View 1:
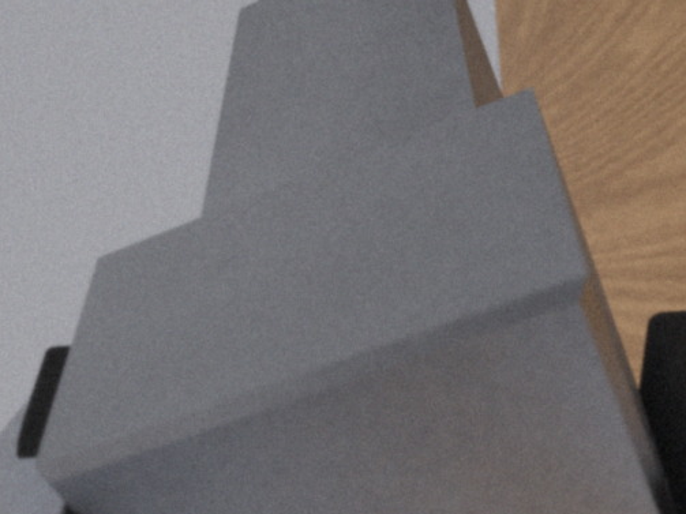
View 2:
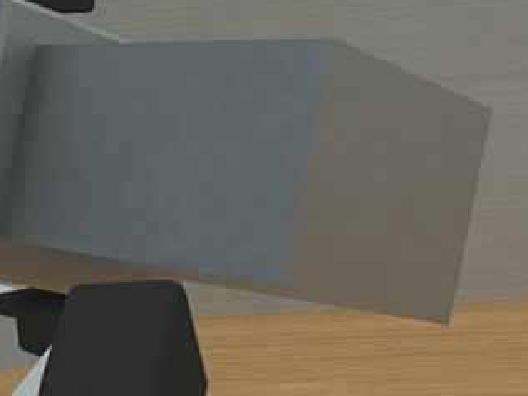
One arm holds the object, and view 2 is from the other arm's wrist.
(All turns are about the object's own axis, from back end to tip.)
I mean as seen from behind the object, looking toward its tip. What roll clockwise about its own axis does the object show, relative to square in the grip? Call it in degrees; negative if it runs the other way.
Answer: -20
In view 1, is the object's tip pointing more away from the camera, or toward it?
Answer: Away
